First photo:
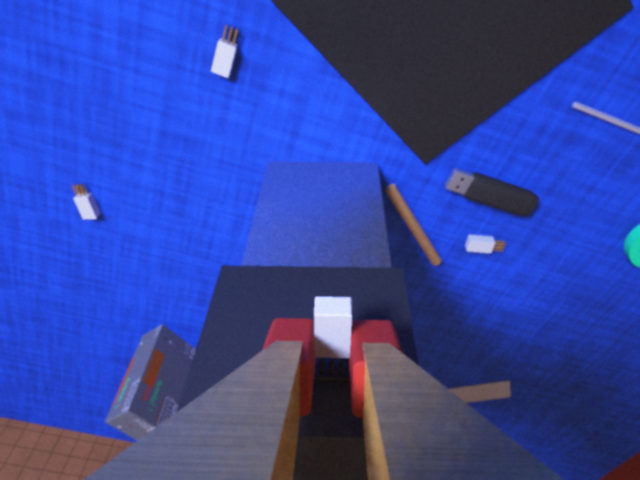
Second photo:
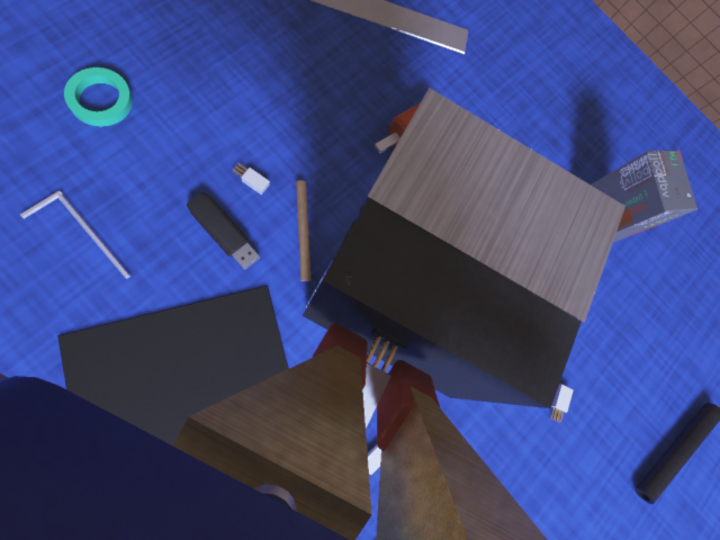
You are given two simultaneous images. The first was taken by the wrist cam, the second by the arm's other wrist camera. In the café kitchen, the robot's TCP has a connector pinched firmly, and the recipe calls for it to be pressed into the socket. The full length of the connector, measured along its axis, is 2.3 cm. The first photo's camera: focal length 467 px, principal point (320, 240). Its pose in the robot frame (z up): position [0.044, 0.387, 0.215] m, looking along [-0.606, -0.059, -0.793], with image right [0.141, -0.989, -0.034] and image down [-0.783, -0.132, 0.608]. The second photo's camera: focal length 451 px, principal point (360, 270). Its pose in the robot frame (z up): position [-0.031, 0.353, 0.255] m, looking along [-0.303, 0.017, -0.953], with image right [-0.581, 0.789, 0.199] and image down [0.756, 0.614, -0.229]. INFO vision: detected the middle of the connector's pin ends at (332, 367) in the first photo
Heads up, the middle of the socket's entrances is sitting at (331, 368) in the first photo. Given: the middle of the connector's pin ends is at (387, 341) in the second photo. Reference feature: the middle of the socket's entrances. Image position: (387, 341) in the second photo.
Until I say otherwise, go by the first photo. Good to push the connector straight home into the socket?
Yes. It's lined up and straight, so guide it straight in.

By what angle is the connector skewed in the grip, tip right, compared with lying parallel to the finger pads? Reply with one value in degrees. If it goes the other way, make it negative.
0
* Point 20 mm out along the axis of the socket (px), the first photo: (331, 315)
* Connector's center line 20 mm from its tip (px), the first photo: (333, 315)
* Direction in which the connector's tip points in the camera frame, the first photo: [0.01, 0.79, 0.61]
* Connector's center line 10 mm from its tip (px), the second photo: (370, 375)
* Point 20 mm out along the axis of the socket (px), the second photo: (353, 410)
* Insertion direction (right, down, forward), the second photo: [0.46, -0.84, 0.30]
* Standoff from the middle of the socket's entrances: 0.2 mm
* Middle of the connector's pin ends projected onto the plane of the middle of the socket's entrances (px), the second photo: (387, 341)
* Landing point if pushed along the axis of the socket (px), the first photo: (332, 368)
